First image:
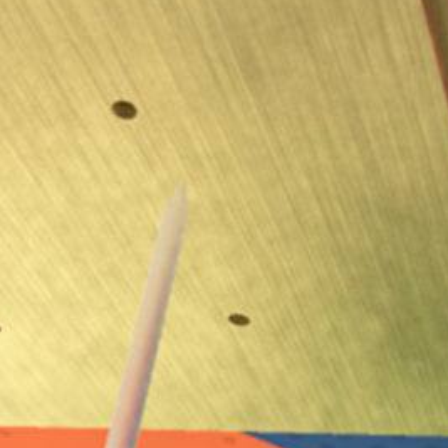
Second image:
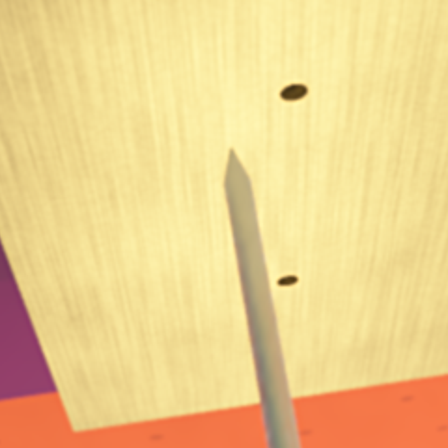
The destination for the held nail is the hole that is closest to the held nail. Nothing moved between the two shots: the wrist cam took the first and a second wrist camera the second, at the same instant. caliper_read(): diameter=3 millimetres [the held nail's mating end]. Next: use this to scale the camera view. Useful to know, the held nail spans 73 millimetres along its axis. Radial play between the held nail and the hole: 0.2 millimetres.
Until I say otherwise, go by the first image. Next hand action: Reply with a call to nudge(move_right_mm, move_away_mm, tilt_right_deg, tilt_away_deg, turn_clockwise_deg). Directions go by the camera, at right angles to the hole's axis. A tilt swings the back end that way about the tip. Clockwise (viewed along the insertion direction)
nudge(-9.5, 1.4, -2, -1, 0)
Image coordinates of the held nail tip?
(183, 180)
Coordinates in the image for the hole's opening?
(124, 110)
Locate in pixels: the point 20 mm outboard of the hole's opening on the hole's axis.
(83, 233)
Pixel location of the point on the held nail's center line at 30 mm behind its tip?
(131, 400)
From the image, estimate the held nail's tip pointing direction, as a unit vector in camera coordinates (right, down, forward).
[0.24, -0.82, 0.53]
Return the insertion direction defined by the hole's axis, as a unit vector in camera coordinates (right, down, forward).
[0.27, -0.80, 0.54]
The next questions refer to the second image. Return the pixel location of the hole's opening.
(293, 92)
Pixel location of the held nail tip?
(231, 148)
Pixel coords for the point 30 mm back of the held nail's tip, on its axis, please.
(275, 398)
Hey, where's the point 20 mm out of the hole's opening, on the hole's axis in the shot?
(327, 239)
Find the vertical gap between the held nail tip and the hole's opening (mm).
9.3 mm
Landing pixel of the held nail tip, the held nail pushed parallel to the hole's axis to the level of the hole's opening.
(218, 81)
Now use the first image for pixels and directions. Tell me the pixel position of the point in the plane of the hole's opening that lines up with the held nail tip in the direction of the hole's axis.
(199, 124)
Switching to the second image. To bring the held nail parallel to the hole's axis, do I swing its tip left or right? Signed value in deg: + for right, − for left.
-0.5
